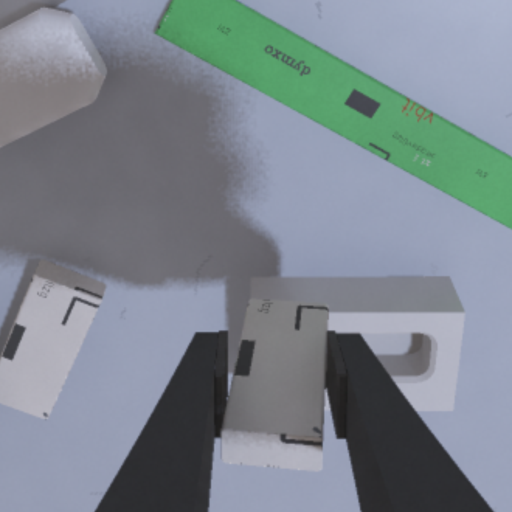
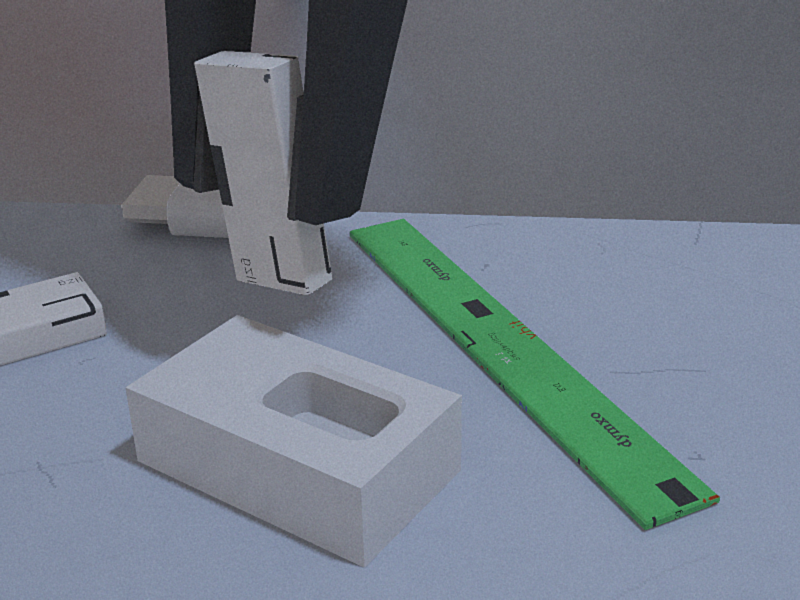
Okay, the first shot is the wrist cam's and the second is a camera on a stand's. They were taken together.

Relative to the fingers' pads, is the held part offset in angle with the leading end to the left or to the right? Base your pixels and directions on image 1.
Right

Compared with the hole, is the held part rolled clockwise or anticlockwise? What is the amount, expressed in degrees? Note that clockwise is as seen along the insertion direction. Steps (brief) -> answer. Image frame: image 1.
Across its leading end, its midline runs from (248, 312) to (328, 318)
Matched to the hole, that would run from (248, 313) to (328, 318)
So it's rolled about 0°
So: 0°

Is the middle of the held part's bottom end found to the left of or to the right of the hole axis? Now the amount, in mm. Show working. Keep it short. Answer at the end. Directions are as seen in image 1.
Leading end at (288, 315), hole at (384, 357)
Gap along the axis ≈ 9.4 mm
Pushed straight in, it lands at (286, 295)
Its miss has a component of 85.7 px to the left
Scale that way ≈ 3.62 px/mm
Offset = 85.7 / 3.62 = 23.7 mm
So: 23.7 mm left

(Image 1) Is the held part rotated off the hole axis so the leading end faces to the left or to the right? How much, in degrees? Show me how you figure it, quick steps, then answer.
Leading end at (288, 315)
30 mm back along its center line: (278, 390)
If it were straight, that would be at (293, 391)
The difference has a component of 14.6 px to the left
At about 4.39 px/mm, that's 14.6 / 4.39 = 3.3 mm
Its rear end leans asin(3.3 / 30) = 6° that way, so its leading end points to the right
So: 6° right

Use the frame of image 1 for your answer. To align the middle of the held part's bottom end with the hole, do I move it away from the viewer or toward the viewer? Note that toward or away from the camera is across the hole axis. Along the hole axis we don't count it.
Away

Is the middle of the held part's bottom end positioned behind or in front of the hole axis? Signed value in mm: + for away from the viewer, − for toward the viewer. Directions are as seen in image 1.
-25.1

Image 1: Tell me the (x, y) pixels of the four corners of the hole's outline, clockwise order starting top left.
(337, 336), (433, 335), (429, 379), (335, 379)

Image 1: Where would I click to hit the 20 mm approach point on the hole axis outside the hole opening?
(395, 405)

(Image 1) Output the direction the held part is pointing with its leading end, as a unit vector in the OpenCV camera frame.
[0.13, -0.41, 0.90]

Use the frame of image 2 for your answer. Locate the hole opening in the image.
(329, 399)

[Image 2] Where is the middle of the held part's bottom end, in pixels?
(284, 279)

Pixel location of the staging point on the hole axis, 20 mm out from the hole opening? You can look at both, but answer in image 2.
(324, 312)

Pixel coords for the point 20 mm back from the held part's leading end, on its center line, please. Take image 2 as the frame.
(269, 194)

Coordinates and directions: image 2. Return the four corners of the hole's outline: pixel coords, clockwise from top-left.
(253, 397), (300, 362), (406, 402), (362, 440)

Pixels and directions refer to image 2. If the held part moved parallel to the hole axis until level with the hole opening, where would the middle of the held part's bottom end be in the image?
(287, 316)
